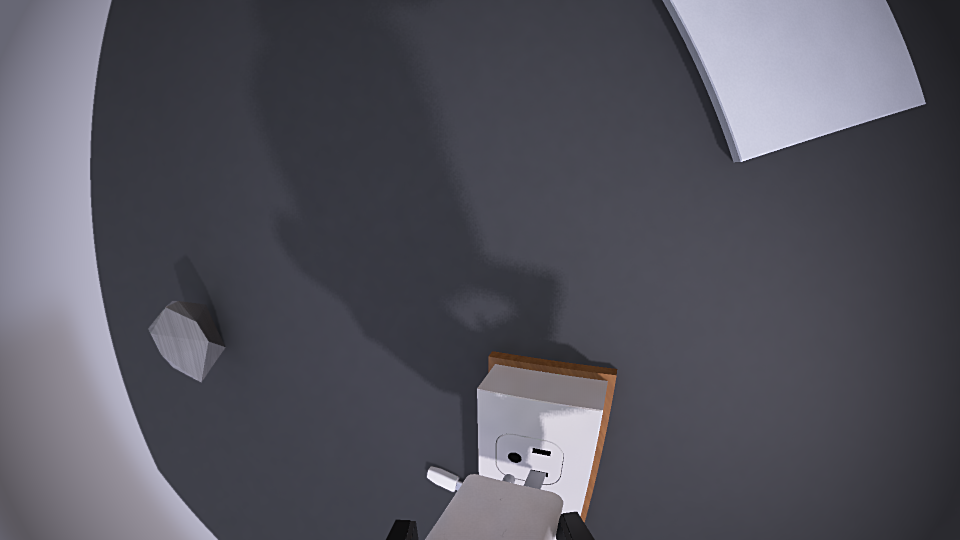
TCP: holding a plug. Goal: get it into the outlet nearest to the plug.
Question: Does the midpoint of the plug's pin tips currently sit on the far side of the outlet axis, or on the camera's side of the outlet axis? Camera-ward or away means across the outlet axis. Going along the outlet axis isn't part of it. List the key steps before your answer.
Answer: Tip at [524, 480], outlet at [528, 460]
Gap along the axis ≈ 10.2 mm
Pushed straight in, it lands at [531, 464]
Its miss has a component of 2.3 px away from the camera
Scale that way ≈ 1.65 px/mm
Offset = 2.3 / 1.65 = 1.4 mm
Answer: Far side
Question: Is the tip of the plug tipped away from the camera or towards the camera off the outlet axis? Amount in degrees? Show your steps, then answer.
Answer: If it were straight, the plug would be seen about 48° from end-on
It's seen about 47° from end-on
Its back end leans 48 - 47 = 1° towards the camera, so its tip points away from the camera
Answer: 1° away
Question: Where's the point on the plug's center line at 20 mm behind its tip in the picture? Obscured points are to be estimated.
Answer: [508, 516]
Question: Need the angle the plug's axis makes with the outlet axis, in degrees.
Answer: 2
